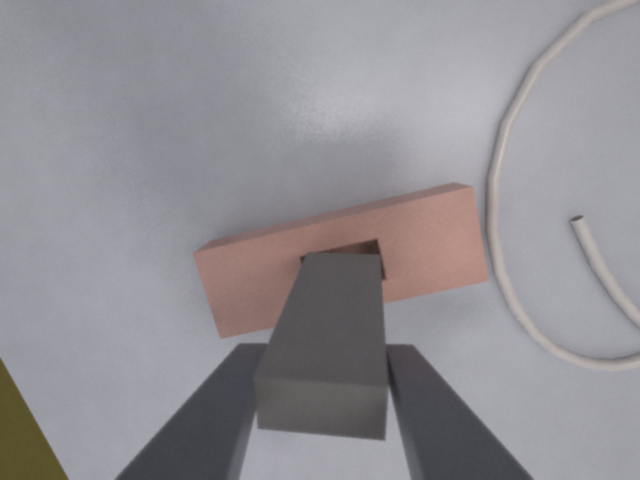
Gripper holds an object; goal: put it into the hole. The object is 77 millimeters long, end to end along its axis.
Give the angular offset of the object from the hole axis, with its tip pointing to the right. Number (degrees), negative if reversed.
5.8

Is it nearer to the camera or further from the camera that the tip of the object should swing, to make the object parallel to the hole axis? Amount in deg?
6.4° further

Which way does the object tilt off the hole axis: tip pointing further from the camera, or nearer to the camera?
nearer

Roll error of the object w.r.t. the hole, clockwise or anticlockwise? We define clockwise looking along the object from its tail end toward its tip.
clockwise

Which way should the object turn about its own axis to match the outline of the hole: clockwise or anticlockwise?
anticlockwise
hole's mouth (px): [343, 268]
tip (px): [343, 270]
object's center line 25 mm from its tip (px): [338, 298]
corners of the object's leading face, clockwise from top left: [307, 251], [380, 254], [378, 287], [308, 284]
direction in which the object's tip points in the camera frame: [0.12, -0.33, 0.94]
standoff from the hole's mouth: 2.4 mm
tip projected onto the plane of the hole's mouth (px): [342, 268]
